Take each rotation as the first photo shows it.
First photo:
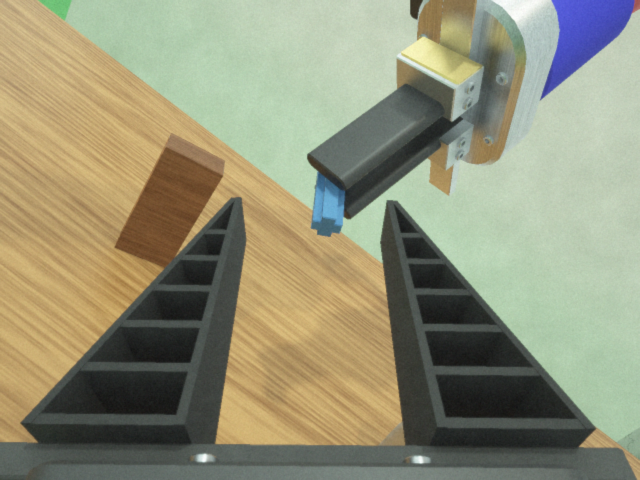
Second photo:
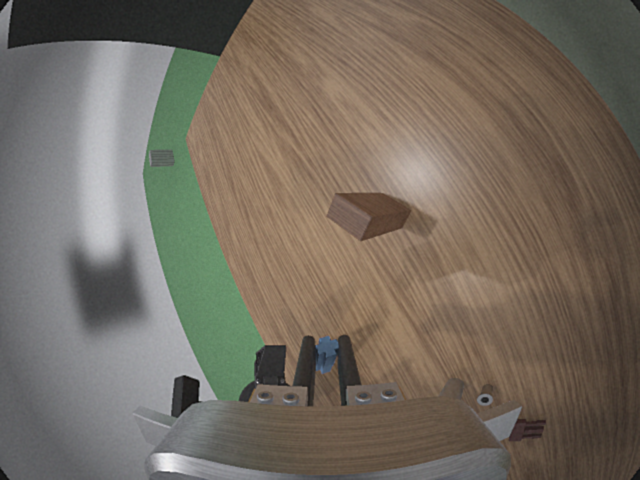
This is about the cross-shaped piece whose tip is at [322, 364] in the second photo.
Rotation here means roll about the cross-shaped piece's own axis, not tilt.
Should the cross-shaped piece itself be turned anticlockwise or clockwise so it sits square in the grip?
Anticlockwise

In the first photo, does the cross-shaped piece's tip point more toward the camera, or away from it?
Toward

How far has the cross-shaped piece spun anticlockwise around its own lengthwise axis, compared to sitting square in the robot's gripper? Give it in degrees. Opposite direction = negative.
-19
